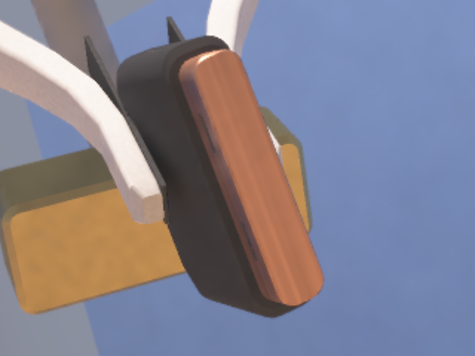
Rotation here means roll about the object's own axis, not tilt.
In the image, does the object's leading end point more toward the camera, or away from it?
toward
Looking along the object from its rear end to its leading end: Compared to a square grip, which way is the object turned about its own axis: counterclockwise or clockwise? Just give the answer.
clockwise
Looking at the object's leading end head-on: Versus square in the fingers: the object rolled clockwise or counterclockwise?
counterclockwise
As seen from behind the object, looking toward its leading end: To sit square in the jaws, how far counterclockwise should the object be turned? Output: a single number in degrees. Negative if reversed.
+8
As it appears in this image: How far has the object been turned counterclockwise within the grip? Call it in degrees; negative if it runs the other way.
+8
